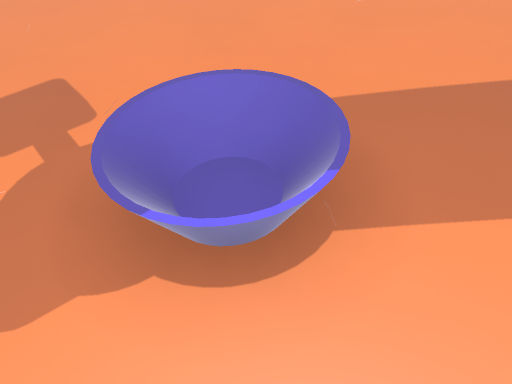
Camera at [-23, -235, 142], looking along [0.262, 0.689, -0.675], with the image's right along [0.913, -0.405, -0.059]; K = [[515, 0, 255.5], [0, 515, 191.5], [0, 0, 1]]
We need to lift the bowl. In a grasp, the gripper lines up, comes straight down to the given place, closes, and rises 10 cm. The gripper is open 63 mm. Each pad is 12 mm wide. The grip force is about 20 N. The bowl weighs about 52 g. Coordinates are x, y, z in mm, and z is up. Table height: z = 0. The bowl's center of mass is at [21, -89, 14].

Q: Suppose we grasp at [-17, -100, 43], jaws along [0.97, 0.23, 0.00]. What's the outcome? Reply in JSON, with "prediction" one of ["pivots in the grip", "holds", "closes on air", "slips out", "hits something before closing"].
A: {"prediction": "closes on air"}
